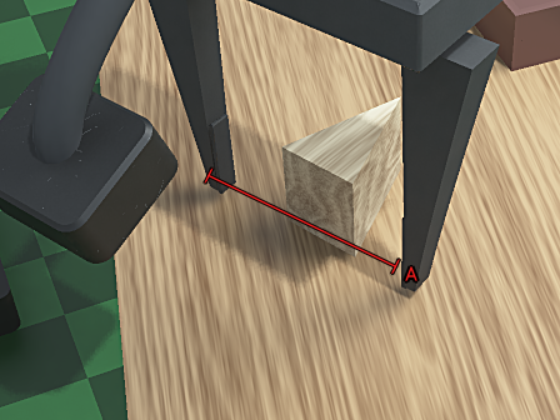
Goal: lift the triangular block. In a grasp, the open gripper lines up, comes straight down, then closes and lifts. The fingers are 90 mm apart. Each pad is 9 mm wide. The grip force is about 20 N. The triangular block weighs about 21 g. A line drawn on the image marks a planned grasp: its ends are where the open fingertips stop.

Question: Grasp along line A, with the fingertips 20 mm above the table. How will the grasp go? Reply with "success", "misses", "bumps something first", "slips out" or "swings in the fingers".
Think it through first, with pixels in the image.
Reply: Open fingertips: [208, 175] and [395, 266]
Way in: clear.
Between the pads: nothing. They close 7 mm to the side of it.
Answer: misses
